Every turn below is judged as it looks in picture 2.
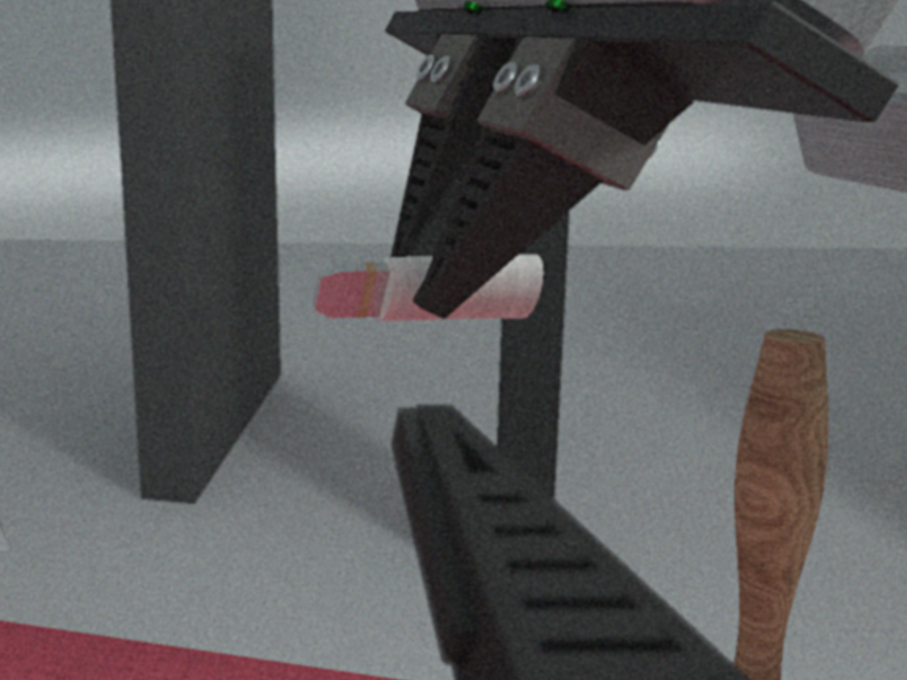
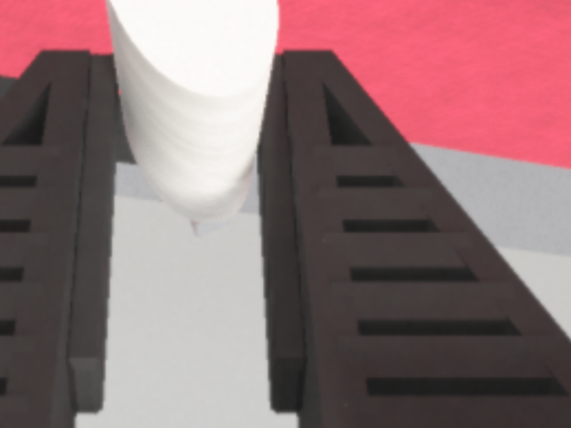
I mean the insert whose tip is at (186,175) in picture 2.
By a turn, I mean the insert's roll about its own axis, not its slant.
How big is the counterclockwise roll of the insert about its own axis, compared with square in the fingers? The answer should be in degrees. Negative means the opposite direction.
22
